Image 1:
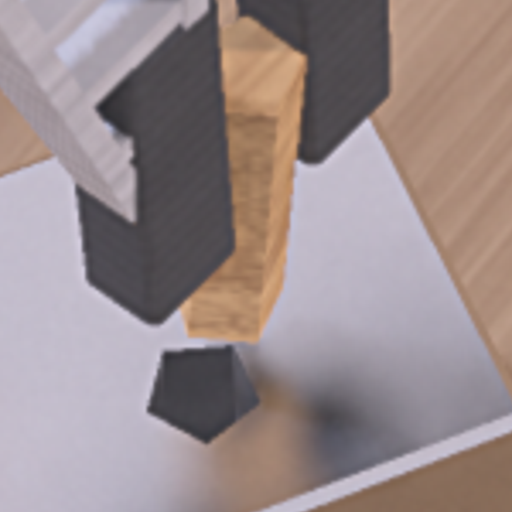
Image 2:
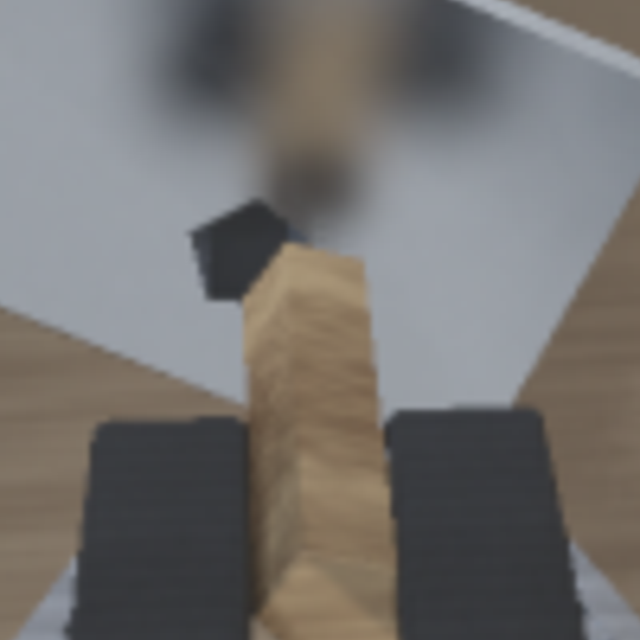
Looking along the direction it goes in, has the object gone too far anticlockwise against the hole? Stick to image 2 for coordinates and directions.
Yes
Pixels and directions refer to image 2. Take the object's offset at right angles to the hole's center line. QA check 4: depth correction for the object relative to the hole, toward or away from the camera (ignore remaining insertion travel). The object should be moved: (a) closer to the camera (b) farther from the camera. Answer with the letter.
b
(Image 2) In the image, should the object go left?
Yes
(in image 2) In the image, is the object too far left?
No
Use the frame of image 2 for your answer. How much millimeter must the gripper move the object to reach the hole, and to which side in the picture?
4 mm to the left
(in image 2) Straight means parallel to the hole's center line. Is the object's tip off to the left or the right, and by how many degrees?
The left, 3.0°
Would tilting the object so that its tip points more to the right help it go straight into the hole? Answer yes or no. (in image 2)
yes
